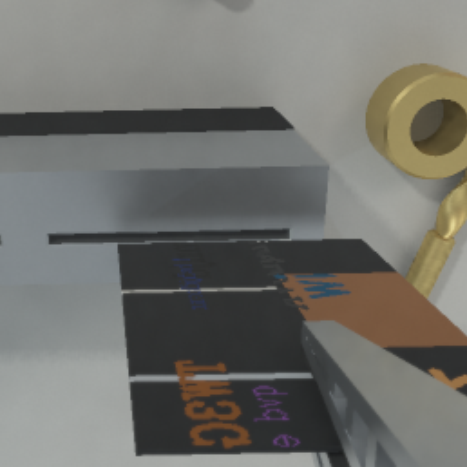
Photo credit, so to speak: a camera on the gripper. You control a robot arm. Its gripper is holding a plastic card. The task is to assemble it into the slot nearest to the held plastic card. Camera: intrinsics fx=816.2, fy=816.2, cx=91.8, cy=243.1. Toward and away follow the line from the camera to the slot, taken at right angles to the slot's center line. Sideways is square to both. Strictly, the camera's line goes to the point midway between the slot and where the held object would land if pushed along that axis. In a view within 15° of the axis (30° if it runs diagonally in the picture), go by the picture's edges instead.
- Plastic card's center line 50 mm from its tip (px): (290, 331)
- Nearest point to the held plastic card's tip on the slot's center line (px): (171, 247)
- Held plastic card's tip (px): (239, 242)
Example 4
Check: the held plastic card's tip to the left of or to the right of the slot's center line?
Right
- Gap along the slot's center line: 0.0061 m
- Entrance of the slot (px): (169, 237)
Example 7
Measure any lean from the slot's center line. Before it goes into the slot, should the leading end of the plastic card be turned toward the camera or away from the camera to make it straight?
toward
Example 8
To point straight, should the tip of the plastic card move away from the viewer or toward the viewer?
toward
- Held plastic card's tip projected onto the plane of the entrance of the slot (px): (234, 233)
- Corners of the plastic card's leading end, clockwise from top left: (123, 243), (354, 238), (354, 242), (123, 247)
